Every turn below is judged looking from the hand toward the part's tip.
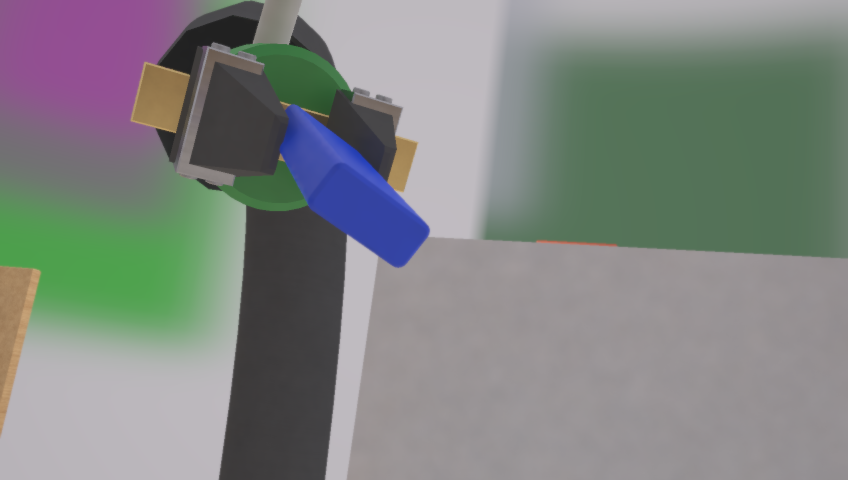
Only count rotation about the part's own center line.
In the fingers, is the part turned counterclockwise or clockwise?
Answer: counterclockwise
